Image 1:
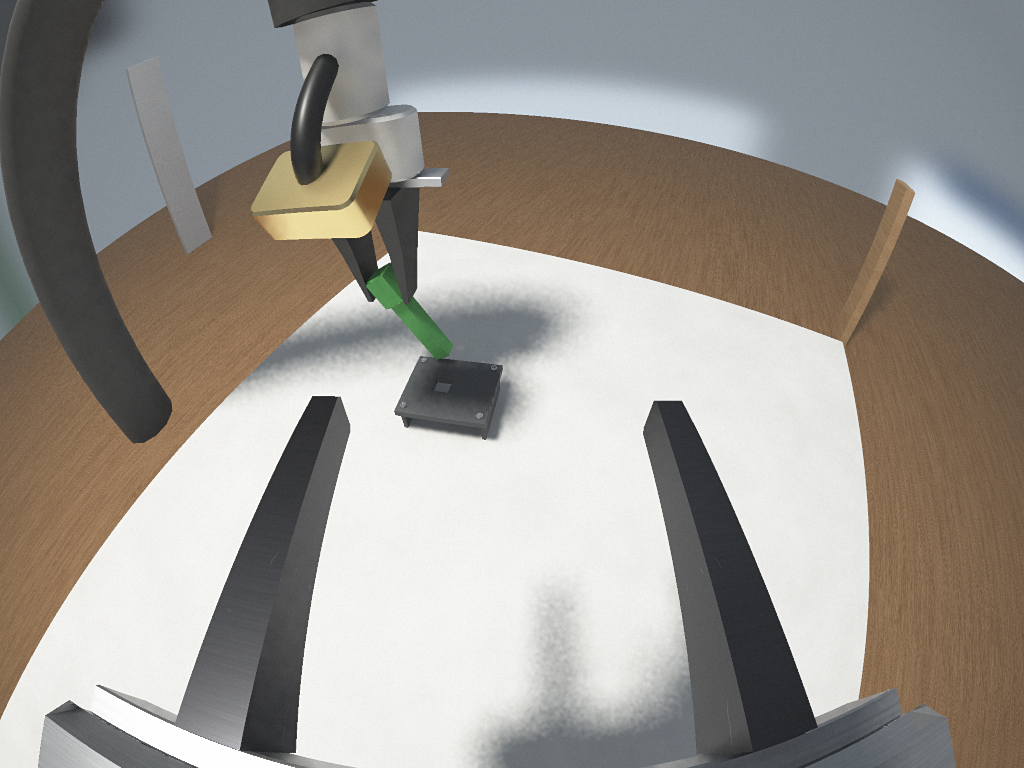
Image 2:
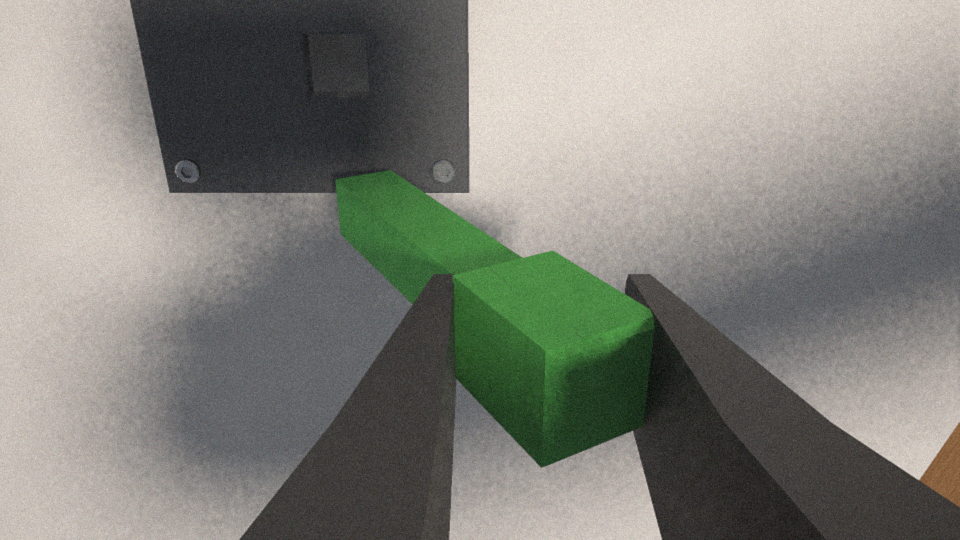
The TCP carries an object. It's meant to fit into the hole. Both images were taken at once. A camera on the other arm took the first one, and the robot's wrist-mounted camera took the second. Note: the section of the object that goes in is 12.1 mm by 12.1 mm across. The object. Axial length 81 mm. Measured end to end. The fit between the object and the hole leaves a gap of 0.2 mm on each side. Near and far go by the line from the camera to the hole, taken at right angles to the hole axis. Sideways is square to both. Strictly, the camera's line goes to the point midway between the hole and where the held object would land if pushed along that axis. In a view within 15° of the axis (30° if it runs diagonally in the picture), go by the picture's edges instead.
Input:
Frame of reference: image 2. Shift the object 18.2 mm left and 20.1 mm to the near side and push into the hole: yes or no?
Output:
No. Tilt the object's tail end 24° left and 18° to the far side, pivoting on its tip. Then make that move, and push it straight in.

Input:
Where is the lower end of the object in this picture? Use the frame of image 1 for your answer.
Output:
(445, 353)

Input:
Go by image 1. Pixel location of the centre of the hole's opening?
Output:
(442, 384)

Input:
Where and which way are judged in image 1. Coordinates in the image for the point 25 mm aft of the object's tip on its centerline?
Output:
(425, 329)

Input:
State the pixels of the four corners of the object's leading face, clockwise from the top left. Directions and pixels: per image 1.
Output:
(442, 350), (452, 346), (448, 355), (438, 359)

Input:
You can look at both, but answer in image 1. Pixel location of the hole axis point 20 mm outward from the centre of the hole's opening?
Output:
(438, 364)

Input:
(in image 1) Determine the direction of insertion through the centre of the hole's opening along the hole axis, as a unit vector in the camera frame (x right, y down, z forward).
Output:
[0.02, 0.69, 0.72]

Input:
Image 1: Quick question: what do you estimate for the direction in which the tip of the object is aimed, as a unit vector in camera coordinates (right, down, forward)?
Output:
[0.51, 0.64, 0.58]

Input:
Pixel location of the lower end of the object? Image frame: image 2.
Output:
(364, 201)

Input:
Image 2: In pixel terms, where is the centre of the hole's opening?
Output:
(336, 66)

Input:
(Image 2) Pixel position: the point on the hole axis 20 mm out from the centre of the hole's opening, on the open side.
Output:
(316, 88)

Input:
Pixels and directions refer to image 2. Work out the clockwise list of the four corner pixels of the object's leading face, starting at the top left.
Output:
(338, 181), (385, 173), (388, 219), (342, 228)

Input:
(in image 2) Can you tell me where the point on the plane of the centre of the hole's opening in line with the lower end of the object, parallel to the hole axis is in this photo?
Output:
(368, 190)

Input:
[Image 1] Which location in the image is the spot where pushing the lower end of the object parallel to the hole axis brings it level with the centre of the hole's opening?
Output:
(446, 359)
